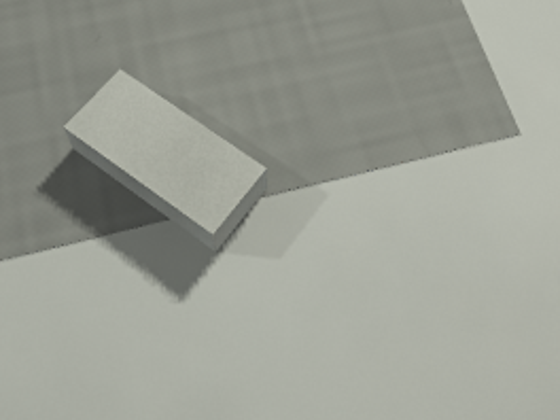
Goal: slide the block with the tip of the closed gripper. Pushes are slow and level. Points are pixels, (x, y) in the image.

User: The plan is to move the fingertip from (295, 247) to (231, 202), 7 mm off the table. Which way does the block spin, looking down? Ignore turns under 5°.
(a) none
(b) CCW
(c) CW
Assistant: a
